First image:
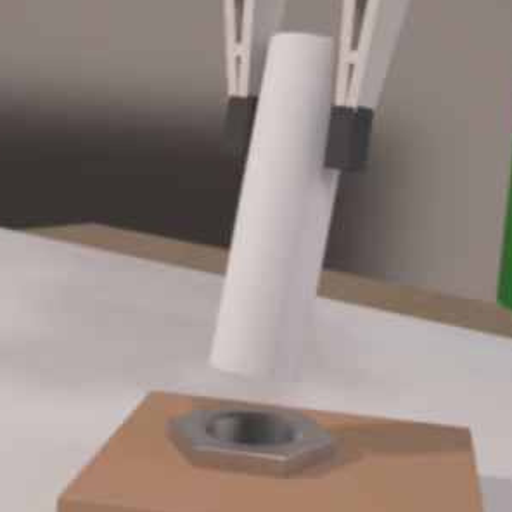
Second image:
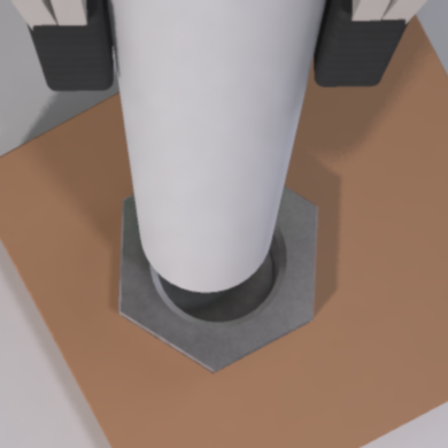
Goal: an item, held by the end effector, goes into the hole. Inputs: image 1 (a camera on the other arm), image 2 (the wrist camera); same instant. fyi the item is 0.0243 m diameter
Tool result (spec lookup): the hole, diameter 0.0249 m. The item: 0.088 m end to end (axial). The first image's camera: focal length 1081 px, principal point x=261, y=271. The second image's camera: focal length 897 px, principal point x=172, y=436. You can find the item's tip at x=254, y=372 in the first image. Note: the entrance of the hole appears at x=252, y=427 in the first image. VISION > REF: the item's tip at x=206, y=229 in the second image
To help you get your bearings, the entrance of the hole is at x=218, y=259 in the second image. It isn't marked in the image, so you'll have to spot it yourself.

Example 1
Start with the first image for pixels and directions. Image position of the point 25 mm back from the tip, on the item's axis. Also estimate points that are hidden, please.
x=272, y=279

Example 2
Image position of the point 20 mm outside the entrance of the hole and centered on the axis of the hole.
x=257, y=354

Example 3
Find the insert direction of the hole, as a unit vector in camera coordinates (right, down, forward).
[-0.08, 0.98, 0.18]

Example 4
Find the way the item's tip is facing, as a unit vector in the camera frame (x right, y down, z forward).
[-0.19, 0.98, 0.00]

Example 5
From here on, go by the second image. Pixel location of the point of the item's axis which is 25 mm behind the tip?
x=208, y=165

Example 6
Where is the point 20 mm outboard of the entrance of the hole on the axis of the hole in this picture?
x=223, y=240

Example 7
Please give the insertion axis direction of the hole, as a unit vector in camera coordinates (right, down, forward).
[0.01, -0.03, 1.00]

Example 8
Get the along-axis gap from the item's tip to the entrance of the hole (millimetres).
13.9

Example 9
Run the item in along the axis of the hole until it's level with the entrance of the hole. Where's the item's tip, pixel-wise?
x=204, y=243

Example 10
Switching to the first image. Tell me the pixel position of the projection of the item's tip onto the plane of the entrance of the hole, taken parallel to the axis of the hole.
x=250, y=422

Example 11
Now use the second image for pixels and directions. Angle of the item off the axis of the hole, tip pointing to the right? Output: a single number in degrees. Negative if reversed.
1

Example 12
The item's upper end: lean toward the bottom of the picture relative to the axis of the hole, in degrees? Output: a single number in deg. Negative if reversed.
-12

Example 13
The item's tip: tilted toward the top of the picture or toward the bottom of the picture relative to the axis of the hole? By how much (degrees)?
12° down

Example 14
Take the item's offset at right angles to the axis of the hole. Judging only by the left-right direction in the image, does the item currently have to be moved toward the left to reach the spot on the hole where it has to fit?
No

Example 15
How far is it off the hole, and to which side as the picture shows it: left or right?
2.8 mm to the left

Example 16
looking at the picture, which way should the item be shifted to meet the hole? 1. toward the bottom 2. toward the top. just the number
1

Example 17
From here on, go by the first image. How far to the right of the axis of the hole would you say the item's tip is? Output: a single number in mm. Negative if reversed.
-0.5

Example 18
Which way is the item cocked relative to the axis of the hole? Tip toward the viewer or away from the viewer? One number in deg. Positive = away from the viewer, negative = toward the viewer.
-10

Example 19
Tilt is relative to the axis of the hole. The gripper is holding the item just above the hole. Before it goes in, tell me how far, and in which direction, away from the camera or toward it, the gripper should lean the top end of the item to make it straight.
10 degrees, toward the camera
